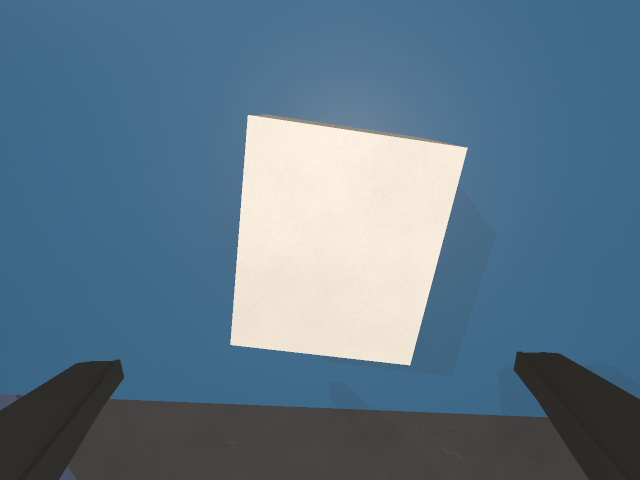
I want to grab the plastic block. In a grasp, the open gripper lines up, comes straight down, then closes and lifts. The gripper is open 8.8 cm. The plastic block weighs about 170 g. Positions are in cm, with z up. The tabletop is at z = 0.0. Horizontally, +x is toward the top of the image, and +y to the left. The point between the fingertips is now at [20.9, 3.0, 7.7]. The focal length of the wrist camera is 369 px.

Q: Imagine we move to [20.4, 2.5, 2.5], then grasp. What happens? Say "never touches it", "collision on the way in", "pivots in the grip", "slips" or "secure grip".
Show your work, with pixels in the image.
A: Open fingertips: [211, 286] and [453, 282]
Their height above the table: 2.5 cm
Way in: clear.
The fingers overlap it by 1.9 cm from their tips.
Width at the pads: 6.0 cm
Once gripped, the pads press on it about 10° from head-on.
Weight: about 170 g
Center of mass: [334, 232], 2.0 cm horizontally from the middle of where it's gripped
The pads can hold that.
Answer: secure grip
